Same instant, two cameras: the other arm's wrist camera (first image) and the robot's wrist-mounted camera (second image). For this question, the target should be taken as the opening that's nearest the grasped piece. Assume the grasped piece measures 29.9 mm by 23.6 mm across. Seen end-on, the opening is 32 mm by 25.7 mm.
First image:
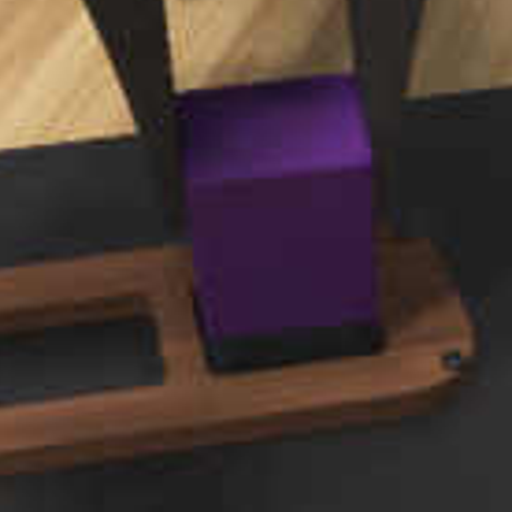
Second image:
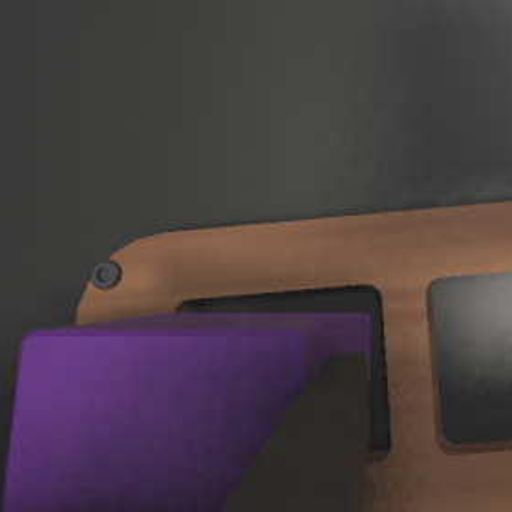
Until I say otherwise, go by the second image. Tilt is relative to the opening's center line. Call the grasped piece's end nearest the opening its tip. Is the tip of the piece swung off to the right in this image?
No.
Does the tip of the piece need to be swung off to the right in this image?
Yes.
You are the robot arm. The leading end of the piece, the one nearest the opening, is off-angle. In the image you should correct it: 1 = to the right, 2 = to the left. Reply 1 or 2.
1
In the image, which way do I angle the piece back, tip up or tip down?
Tip up
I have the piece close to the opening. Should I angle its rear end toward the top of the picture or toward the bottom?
Bottom
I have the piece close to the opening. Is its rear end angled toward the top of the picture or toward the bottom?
Top
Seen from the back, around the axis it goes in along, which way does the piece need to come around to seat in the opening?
Counterclockwise
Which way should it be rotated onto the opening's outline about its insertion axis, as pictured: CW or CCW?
CCW
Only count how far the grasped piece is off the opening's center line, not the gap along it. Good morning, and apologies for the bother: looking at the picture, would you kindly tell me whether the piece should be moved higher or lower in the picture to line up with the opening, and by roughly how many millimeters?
Higher, by 1.0 mm
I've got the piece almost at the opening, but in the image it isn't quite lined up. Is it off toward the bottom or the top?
bottom
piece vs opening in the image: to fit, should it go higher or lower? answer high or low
high
